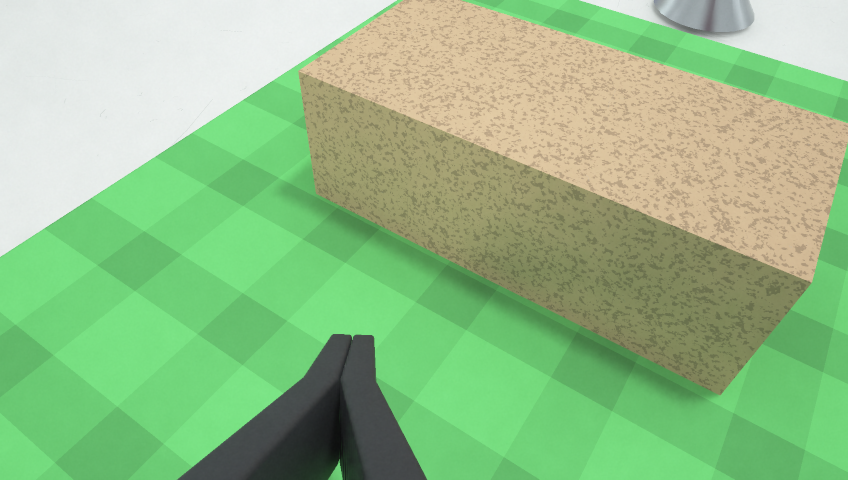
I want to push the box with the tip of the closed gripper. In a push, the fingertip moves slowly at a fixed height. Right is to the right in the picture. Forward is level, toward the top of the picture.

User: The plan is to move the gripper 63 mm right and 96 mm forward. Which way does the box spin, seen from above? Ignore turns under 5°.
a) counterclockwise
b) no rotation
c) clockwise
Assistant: b

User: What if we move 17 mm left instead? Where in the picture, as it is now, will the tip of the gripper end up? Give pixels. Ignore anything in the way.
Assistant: (273, 373)

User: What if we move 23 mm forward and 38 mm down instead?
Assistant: (367, 369)

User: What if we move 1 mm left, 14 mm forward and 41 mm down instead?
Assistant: (363, 402)
